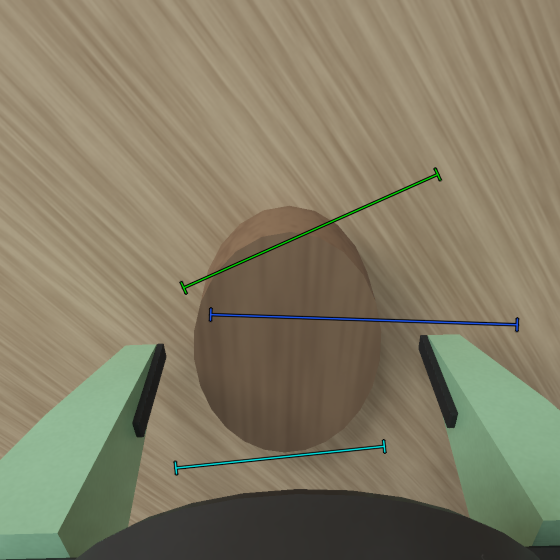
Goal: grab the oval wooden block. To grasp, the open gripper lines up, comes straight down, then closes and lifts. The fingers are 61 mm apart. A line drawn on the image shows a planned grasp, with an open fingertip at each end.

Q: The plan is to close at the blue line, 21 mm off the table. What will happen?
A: The fingers miss it, and close on air.
